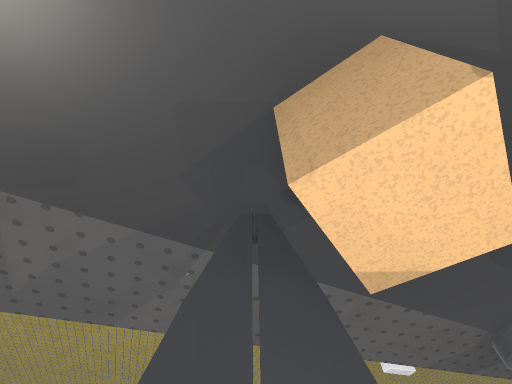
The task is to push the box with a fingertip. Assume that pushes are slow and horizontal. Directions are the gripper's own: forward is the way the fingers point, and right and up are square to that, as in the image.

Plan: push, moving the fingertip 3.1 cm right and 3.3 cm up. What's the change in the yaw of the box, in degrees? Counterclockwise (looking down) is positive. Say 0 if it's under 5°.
-9

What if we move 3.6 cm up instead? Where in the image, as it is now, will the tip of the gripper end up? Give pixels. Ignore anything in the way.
(253, 149)
